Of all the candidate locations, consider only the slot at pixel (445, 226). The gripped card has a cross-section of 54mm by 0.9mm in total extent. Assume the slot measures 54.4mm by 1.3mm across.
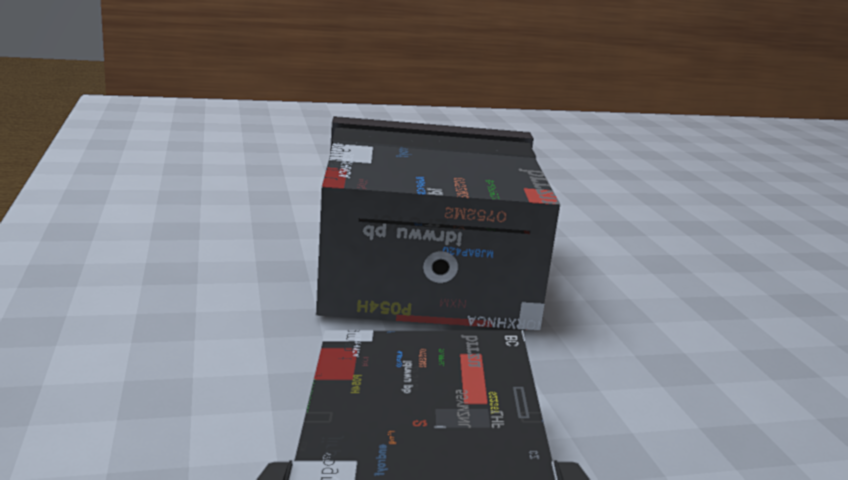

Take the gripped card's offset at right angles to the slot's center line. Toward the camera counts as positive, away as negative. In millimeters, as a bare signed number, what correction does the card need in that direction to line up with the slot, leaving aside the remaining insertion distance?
13.6

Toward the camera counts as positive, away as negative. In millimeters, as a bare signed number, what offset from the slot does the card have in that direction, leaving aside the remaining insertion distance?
-13.6

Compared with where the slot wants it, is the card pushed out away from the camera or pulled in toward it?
Pushed out

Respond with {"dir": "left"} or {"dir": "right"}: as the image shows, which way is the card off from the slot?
{"dir": "left"}

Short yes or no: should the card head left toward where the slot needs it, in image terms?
No

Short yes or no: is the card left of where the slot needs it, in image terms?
Yes

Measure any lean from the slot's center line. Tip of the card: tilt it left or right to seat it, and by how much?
Left by 1.8°

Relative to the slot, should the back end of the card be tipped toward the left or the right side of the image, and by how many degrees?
Toward the right side, 1.8 degrees

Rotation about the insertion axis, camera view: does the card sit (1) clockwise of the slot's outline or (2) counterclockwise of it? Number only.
2

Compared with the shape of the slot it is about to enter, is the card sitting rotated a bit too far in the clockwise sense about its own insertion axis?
No

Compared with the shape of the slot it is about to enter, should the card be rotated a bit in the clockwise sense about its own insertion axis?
Yes
